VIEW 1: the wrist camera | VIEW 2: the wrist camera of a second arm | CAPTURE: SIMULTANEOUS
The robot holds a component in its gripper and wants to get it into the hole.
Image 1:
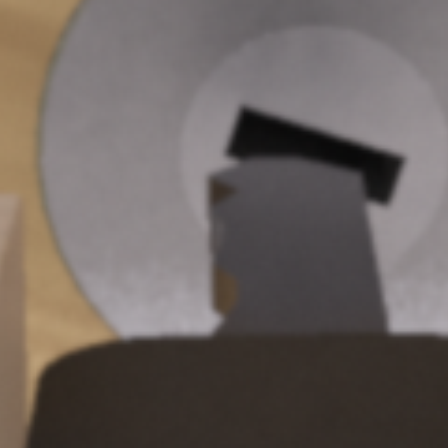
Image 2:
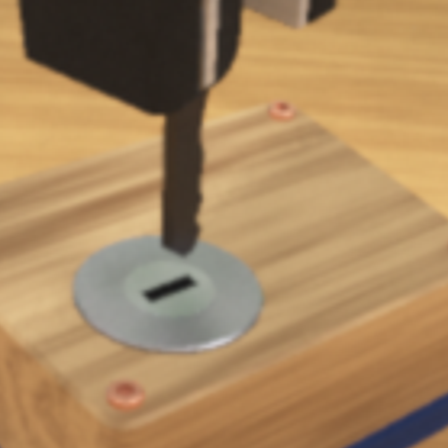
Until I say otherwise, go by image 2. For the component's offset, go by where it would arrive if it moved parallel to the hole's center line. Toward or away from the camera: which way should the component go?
Toward the camera

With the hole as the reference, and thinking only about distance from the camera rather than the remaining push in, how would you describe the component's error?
Further from the camera than the target

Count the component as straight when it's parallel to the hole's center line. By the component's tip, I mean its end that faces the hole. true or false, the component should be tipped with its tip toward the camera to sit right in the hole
true

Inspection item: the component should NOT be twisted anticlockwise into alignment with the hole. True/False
True

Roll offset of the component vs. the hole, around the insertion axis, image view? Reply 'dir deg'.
ccw 18

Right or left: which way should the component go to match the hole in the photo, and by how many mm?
Left, 1.8 mm

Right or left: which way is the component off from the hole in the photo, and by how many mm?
Right, 1.8 mm

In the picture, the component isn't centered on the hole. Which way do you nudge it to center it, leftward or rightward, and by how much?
Leftward, 1.8 mm
